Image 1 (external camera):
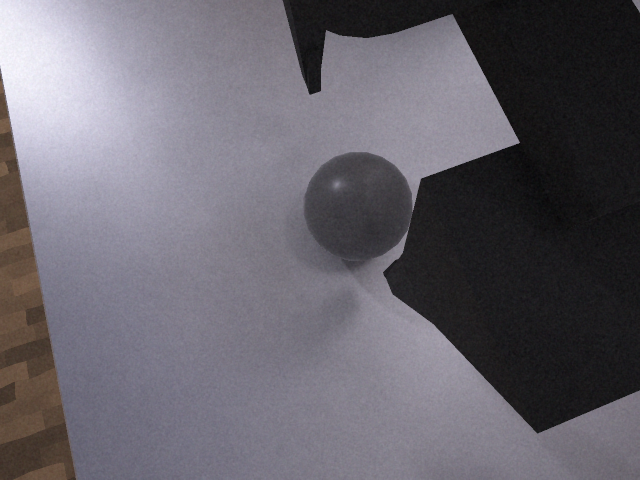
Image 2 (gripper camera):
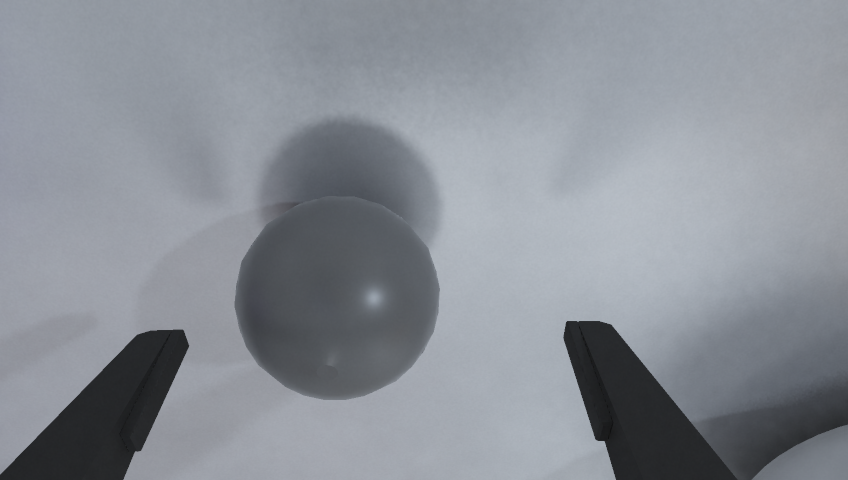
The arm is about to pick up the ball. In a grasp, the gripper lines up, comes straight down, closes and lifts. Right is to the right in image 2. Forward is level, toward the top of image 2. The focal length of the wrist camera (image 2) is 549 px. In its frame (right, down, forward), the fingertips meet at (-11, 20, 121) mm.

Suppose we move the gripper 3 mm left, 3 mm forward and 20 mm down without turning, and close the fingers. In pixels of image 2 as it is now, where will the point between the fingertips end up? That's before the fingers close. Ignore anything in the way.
(366, 267)

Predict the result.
It's held firmly, and lifts cleanly.

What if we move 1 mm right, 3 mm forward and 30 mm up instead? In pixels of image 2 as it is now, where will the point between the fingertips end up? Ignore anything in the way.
(371, 443)

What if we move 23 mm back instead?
(380, 400)

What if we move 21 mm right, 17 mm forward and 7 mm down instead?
(470, 250)

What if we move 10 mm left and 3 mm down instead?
(334, 323)

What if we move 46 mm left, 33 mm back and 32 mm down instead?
(235, 337)

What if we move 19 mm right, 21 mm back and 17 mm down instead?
(452, 341)

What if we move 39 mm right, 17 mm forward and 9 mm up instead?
(575, 295)

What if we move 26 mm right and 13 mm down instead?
(487, 293)
